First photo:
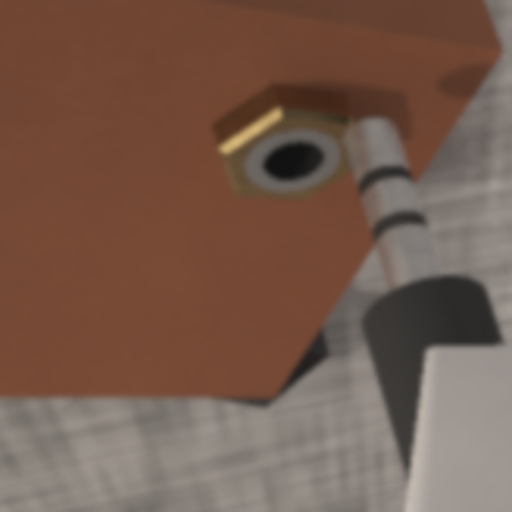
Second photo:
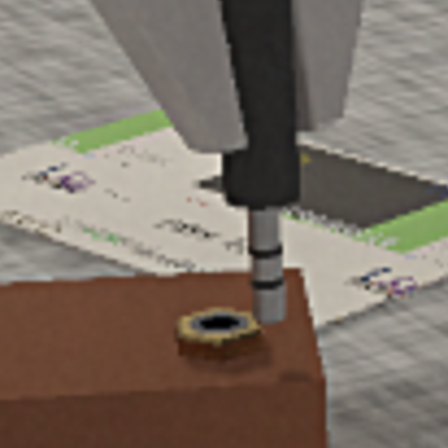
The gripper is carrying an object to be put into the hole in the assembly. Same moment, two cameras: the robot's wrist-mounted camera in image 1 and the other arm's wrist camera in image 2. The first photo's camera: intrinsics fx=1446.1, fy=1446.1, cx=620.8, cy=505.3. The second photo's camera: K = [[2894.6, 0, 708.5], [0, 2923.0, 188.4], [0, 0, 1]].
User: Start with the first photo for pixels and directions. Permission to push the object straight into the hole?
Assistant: Not yet. Shift the object 5.3 mm to the left and 2.8 mm away from the viewer. Then push it straight in.
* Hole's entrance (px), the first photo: (293, 160)
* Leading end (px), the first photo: (368, 128)
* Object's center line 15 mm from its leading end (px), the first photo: (430, 325)
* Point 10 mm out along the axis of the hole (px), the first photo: (329, 285)
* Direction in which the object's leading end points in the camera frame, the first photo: [-0.31, -0.89, 0.32]
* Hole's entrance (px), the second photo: (219, 323)
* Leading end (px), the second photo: (269, 320)
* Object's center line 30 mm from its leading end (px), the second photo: (254, 49)
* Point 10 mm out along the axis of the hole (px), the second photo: (215, 235)
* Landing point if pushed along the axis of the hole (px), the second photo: (269, 330)
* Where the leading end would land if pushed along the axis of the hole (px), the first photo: (363, 114)
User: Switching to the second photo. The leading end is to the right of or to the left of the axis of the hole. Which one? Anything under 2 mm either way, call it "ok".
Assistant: Right
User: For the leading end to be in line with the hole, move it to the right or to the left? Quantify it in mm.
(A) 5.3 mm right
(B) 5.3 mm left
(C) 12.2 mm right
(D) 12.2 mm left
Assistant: B
